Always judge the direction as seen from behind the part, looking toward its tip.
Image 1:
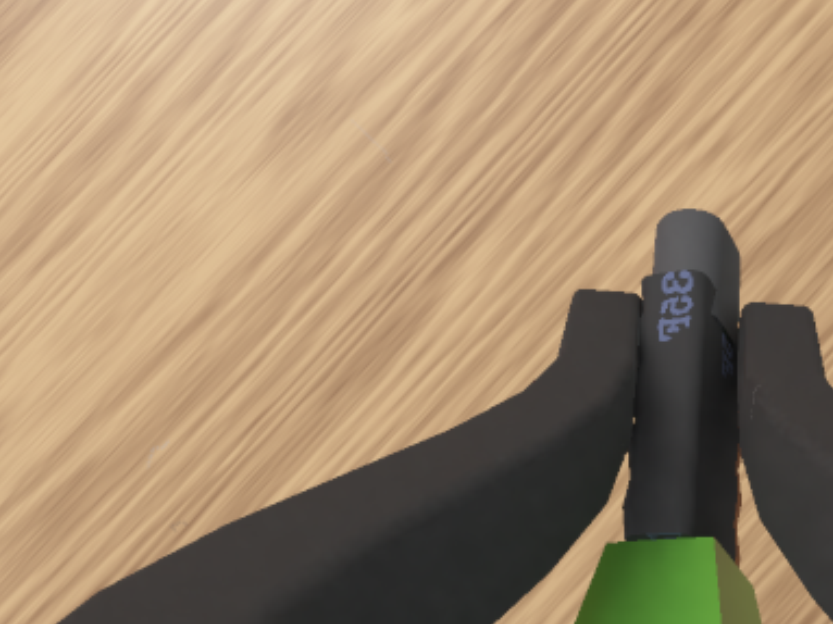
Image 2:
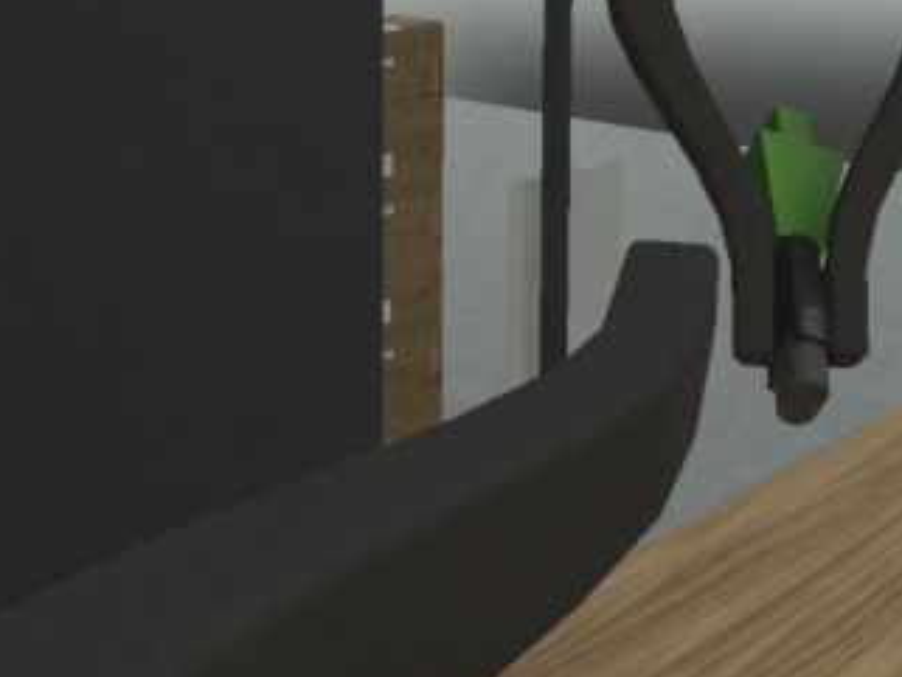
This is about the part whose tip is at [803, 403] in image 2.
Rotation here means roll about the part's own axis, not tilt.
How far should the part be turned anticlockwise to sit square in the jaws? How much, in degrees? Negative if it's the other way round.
-21
